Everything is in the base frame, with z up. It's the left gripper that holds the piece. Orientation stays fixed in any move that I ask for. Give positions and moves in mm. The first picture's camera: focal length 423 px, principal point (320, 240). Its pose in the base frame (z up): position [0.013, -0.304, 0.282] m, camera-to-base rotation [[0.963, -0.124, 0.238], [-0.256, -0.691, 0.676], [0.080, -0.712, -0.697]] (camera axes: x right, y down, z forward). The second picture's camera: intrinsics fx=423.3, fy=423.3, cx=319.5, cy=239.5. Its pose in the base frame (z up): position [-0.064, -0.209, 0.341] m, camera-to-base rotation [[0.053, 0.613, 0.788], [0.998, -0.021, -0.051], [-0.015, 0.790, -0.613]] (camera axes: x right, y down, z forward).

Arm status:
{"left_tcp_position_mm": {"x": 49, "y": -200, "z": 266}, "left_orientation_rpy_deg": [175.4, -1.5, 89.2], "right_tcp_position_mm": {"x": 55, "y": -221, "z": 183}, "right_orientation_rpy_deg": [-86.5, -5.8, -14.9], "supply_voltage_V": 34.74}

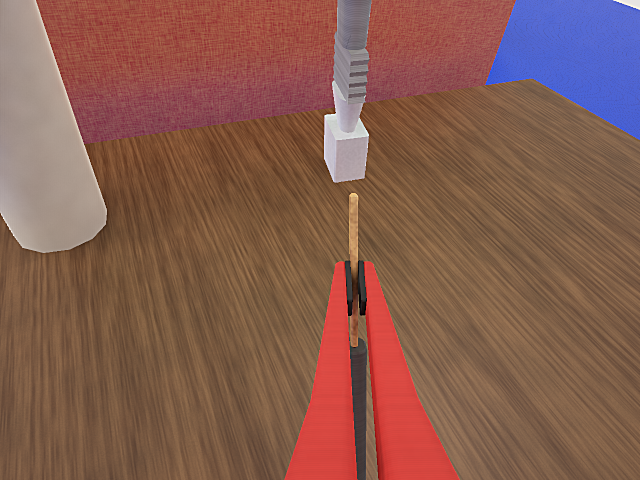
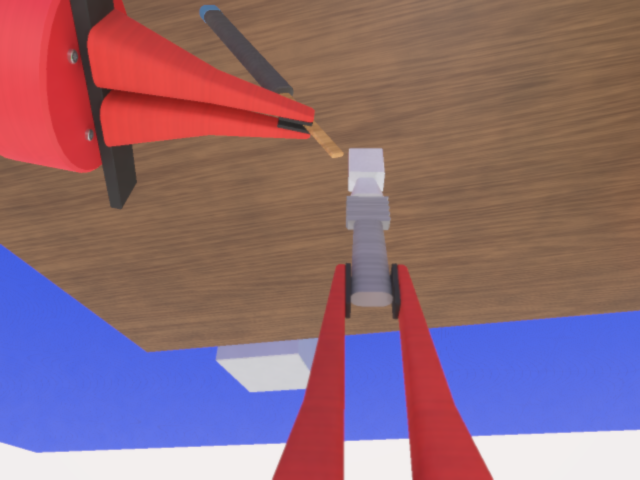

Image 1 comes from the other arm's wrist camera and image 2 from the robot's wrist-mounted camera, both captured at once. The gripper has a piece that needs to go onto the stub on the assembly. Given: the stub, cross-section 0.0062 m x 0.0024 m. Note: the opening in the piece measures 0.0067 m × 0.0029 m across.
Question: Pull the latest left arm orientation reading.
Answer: [175.4, -1.5, 89.2]
